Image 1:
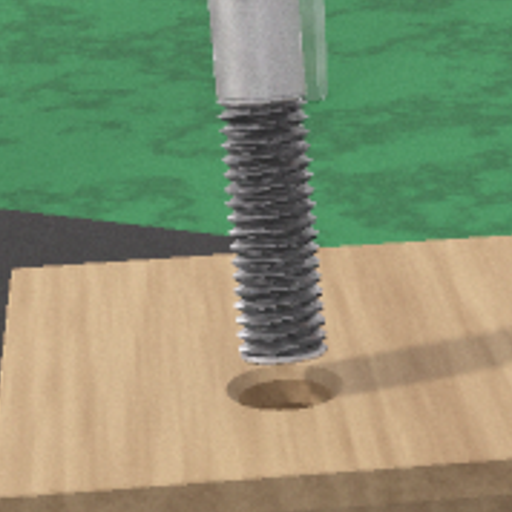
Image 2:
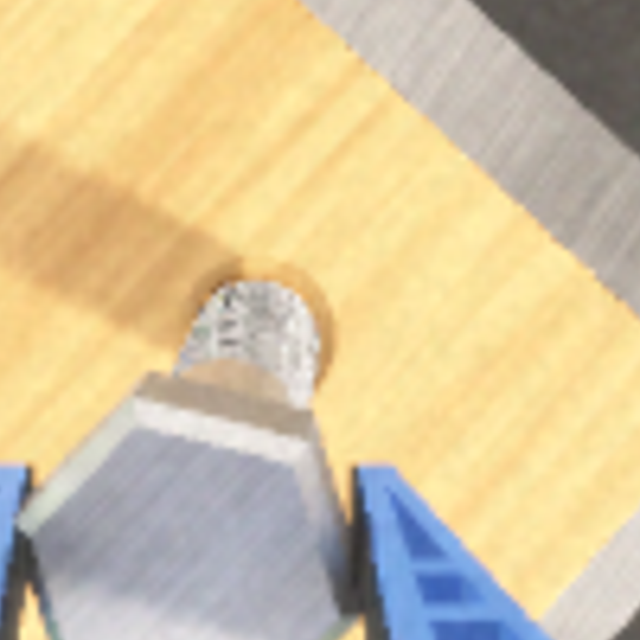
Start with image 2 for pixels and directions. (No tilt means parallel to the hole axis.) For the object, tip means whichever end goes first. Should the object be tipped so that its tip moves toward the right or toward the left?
Its tip should move toward the left.
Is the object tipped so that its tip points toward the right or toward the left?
Its tip points toward the right.
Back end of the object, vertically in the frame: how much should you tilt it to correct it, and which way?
8.5°, up
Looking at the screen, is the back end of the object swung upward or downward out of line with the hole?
downward
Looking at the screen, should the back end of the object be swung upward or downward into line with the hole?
upward
